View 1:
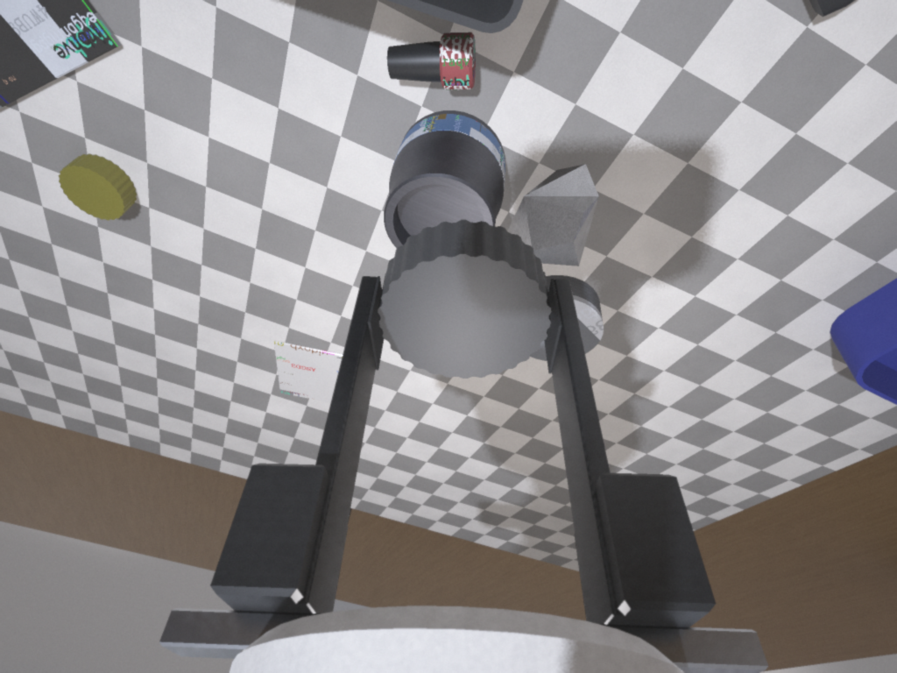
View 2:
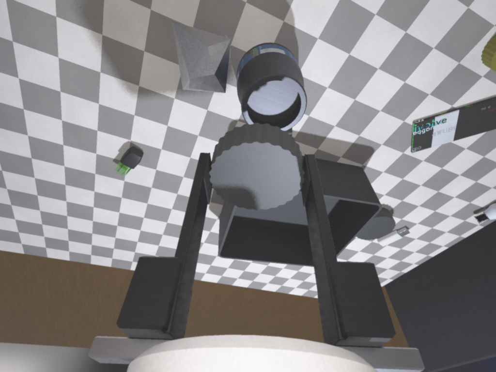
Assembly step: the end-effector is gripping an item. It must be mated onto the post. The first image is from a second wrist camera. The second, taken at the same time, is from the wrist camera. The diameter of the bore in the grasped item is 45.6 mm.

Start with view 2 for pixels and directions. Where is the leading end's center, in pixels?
x=257, y=160

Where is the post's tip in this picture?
x=274, y=107

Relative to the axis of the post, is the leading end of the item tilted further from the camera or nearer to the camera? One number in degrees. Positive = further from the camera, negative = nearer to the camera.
0

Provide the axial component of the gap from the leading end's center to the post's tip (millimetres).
46

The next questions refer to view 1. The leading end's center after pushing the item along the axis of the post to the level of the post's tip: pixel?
x=475, y=209

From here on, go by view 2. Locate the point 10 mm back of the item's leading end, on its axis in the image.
x=256, y=172

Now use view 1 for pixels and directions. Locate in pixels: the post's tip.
x=438, y=226

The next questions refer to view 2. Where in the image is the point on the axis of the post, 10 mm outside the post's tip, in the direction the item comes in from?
x=275, y=114

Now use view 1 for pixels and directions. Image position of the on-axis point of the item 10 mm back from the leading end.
x=464, y=310

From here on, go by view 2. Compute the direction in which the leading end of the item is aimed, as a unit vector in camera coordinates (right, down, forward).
[0.04, -0.72, 0.69]

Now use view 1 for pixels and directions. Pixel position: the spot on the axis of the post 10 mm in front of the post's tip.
x=435, y=241

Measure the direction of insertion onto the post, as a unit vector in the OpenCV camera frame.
[0.11, -0.73, 0.68]

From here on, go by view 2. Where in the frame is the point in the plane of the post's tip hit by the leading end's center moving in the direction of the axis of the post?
x=253, y=118

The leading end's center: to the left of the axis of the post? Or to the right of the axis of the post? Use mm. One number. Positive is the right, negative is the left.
-15

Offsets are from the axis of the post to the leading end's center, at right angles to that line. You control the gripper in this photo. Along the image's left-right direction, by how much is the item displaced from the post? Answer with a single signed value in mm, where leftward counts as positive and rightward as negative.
+15 mm

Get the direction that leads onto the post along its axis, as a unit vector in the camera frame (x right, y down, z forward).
[-0.04, -0.71, 0.70]

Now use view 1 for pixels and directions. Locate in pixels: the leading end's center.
x=464, y=288

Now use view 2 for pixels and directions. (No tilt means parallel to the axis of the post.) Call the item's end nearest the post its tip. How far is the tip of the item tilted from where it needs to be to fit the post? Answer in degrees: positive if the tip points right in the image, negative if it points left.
+4°

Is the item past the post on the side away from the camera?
Yes

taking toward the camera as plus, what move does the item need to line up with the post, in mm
+6 mm

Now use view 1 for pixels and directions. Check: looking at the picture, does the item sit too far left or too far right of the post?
Too far right

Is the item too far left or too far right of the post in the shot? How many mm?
Right, 13 mm
